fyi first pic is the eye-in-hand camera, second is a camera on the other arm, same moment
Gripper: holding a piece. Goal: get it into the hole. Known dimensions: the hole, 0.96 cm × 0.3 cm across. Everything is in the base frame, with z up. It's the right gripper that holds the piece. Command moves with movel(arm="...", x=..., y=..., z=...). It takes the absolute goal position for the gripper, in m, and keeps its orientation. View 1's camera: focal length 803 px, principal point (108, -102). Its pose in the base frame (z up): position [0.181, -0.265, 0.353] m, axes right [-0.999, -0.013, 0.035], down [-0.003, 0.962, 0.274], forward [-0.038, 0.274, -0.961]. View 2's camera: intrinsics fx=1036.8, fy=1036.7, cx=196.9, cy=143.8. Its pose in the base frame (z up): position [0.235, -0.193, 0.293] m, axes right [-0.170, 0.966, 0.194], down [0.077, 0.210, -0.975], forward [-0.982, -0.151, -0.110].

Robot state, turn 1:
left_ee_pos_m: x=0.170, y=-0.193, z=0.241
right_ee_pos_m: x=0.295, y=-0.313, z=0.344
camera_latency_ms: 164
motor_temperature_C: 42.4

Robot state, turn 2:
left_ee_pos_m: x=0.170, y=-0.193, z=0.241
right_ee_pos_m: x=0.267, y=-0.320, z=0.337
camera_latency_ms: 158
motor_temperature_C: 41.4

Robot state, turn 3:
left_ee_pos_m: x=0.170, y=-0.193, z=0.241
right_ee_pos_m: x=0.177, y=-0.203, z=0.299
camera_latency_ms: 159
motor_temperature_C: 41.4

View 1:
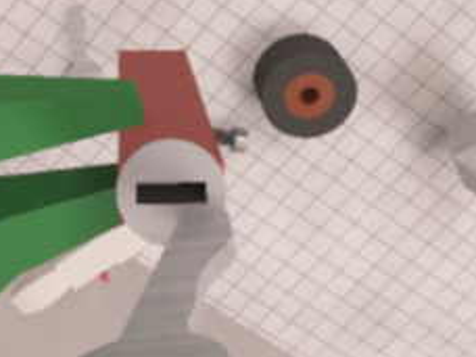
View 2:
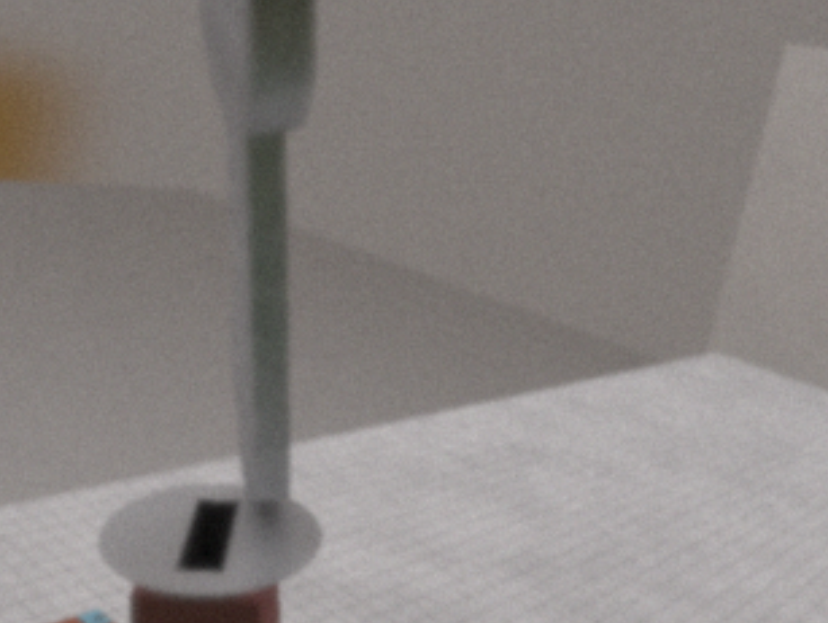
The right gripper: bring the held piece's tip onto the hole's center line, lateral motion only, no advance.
movel(arm="right", x=0.183, y=-0.206, z=0.298)
